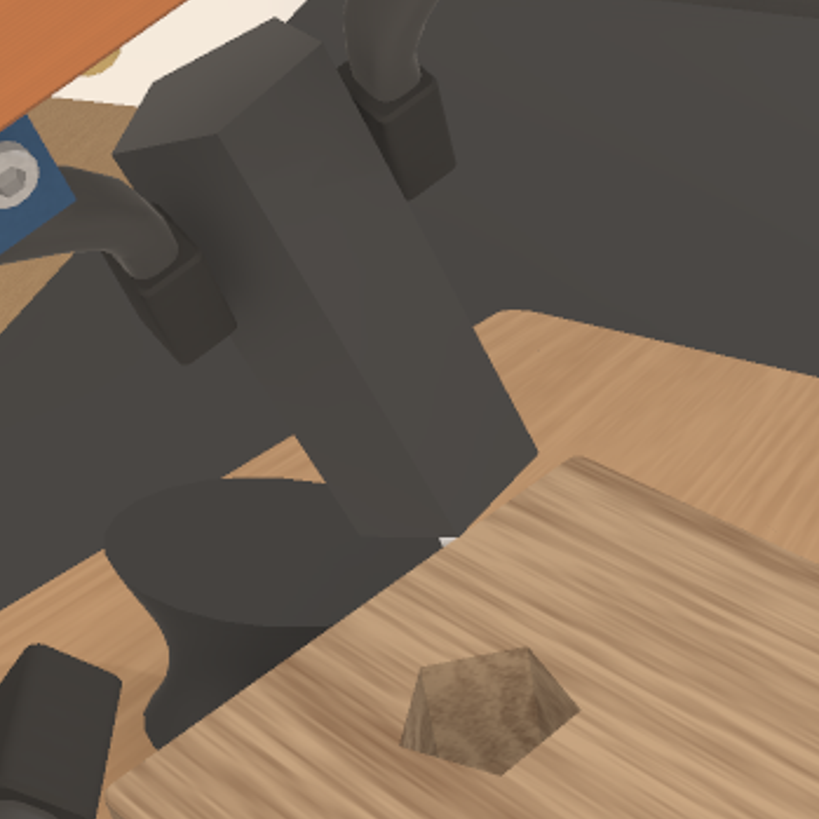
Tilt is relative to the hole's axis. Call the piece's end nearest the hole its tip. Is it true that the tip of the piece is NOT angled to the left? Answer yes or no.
yes

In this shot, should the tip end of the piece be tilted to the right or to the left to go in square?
It should be tilted to the left.

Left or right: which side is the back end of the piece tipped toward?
Left
